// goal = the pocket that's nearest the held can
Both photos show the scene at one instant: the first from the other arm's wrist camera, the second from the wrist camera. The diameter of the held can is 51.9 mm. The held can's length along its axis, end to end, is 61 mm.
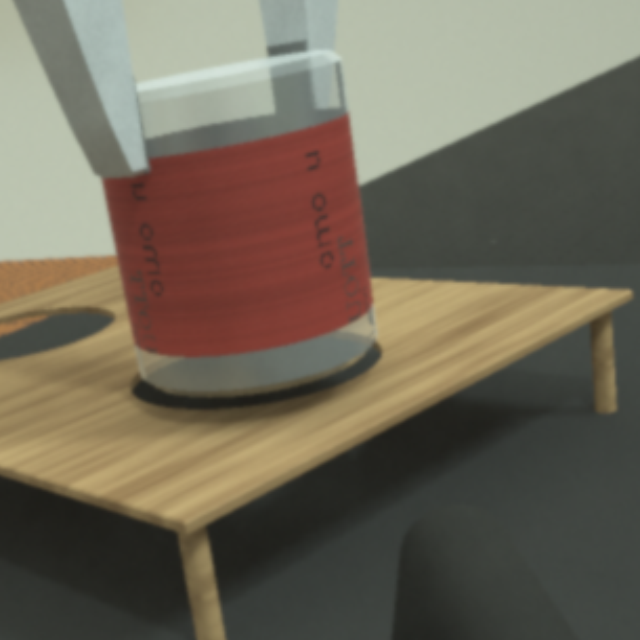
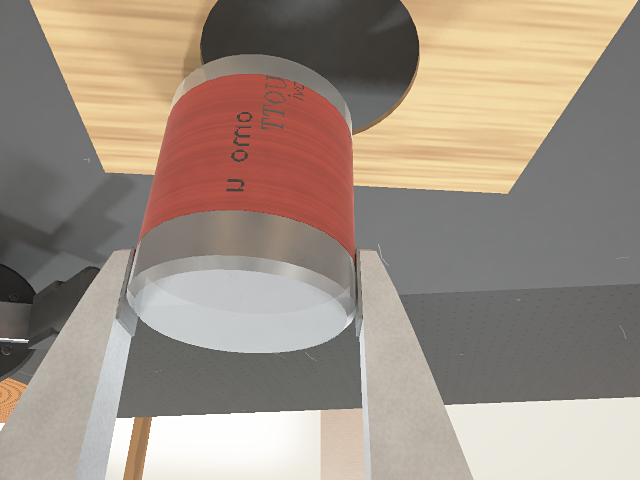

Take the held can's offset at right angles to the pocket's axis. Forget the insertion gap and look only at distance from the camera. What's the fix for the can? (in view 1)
Move it away from the camera.
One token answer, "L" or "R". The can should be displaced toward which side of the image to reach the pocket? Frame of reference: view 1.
L
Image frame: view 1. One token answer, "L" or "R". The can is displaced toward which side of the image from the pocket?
R
